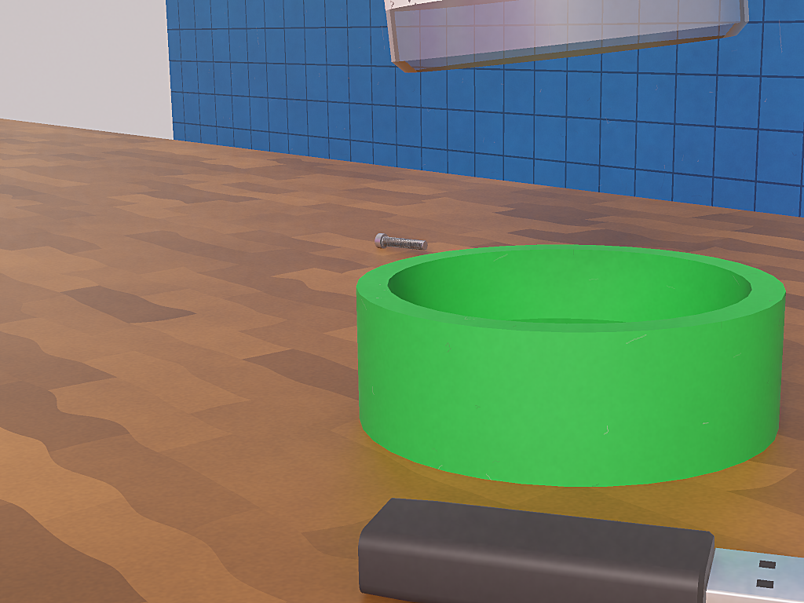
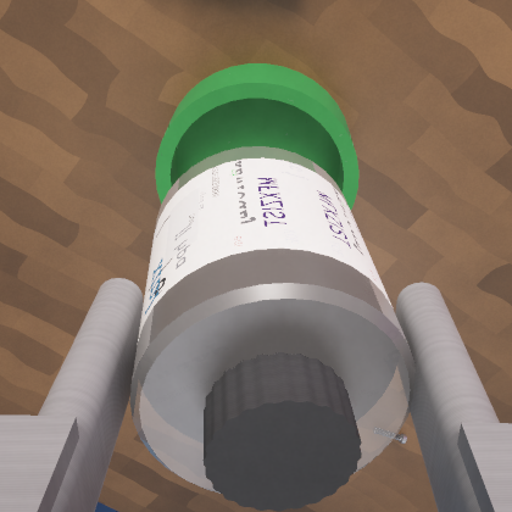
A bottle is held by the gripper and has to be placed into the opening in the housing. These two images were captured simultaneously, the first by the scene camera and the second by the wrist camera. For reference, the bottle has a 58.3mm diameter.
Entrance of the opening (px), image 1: x=566, y=281
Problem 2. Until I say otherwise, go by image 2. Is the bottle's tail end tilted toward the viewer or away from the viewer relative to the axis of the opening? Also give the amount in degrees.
Toward, 1 degree
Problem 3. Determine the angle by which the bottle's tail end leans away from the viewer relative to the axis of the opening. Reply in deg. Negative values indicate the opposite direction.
-1
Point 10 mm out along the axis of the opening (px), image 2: x=256, y=193
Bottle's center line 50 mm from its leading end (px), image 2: x=268, y=346
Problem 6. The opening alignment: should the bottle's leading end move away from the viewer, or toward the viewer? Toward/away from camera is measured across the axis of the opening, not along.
Away
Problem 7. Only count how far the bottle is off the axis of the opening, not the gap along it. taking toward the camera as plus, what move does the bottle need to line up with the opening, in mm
-1.7 mm
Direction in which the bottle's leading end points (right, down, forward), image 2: [-0.08, -0.45, 0.89]
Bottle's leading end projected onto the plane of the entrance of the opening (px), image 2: x=257, y=176
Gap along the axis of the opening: 38.8 mm
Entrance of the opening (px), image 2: x=257, y=181
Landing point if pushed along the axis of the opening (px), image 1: x=564, y=283
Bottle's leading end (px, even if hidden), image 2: x=253, y=233
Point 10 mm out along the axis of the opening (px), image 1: x=567, y=224
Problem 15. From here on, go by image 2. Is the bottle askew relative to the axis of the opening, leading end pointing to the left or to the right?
Left
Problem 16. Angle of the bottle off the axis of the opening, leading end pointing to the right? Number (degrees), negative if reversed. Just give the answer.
-6
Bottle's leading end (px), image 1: x=567, y=53
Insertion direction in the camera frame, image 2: [0.01, -0.45, 0.89]
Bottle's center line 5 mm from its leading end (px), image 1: x=565, y=23
